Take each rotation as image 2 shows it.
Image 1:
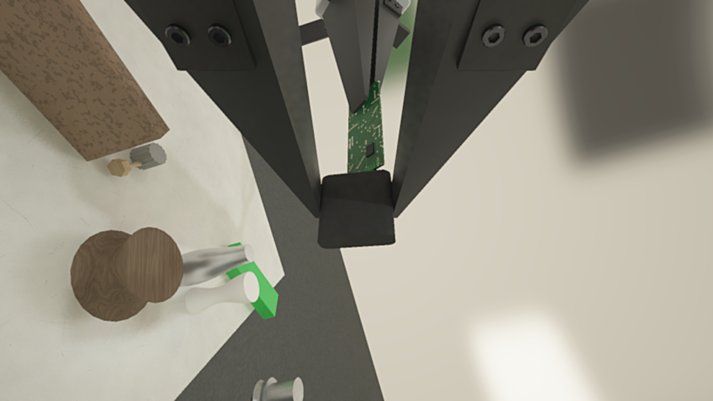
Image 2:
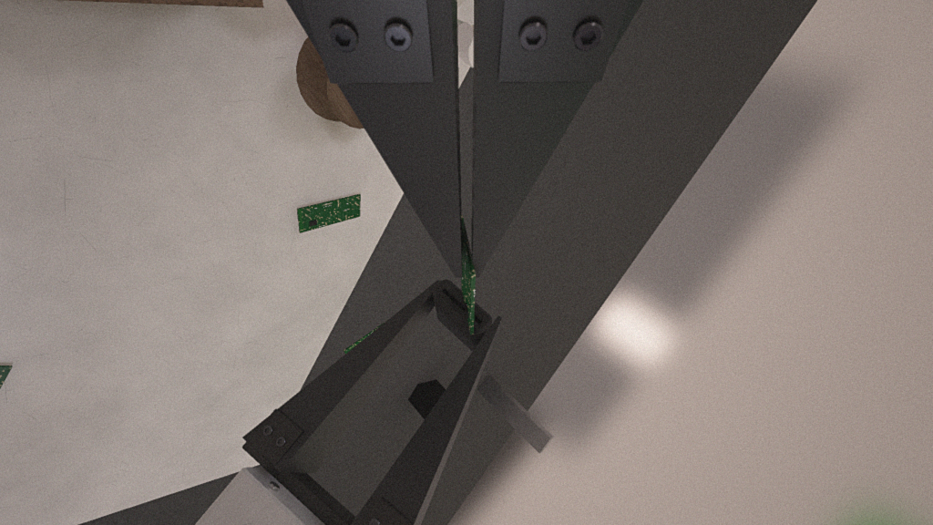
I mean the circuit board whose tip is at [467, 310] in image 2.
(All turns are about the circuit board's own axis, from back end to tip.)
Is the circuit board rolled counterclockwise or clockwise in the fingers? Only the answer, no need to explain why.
counterclockwise
